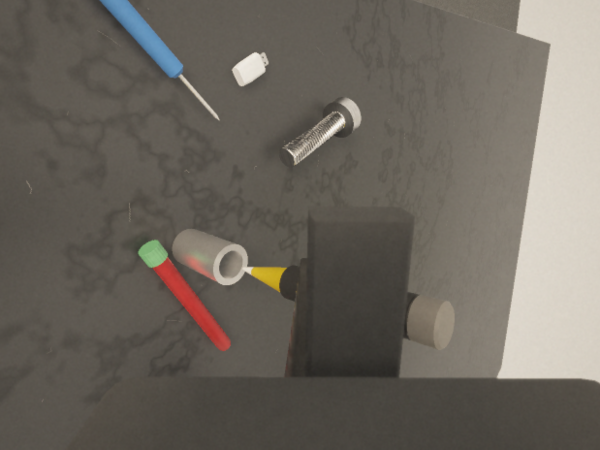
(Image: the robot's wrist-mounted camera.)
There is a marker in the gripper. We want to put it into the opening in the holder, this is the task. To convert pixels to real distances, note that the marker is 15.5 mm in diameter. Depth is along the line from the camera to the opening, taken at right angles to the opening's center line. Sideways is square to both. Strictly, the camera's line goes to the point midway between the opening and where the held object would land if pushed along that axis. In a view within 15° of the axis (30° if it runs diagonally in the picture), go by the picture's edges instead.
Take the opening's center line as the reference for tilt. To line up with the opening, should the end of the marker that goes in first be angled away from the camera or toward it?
toward
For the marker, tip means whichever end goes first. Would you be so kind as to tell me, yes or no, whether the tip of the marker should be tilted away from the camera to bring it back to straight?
No
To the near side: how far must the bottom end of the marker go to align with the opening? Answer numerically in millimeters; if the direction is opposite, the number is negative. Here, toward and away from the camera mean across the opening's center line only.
0.7
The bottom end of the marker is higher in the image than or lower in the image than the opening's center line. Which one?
higher
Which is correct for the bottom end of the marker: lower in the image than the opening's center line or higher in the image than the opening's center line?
higher
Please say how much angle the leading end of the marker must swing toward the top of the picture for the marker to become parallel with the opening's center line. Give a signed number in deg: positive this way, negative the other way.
5
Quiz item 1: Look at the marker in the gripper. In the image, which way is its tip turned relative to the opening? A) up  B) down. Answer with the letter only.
B
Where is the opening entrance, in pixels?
(231, 264)
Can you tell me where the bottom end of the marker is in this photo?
(243, 268)
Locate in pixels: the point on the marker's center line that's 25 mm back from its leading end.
(275, 277)
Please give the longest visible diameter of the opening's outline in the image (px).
30 px
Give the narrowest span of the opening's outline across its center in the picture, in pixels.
22 px
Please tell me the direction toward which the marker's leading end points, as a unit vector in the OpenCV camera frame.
[-0.72, -0.07, 0.70]
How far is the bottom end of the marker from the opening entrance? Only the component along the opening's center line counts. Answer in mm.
9.5 mm
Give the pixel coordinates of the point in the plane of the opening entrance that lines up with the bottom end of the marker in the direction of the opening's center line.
(232, 263)
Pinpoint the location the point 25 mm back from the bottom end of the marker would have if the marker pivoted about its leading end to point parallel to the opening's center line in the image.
(276, 282)
